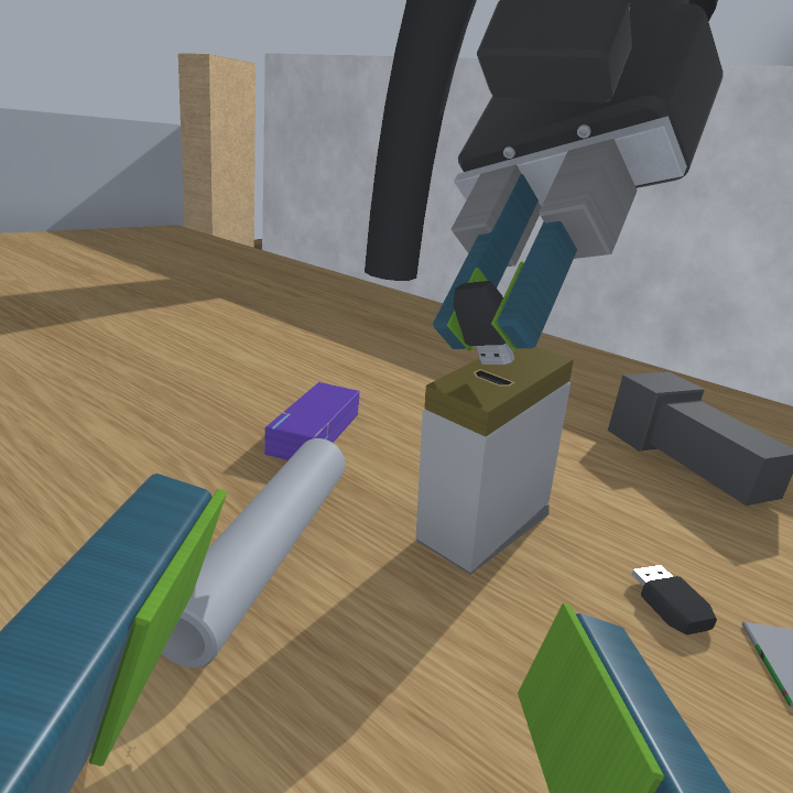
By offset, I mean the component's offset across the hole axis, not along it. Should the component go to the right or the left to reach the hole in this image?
The left

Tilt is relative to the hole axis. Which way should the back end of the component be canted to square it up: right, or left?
It should be canted right.
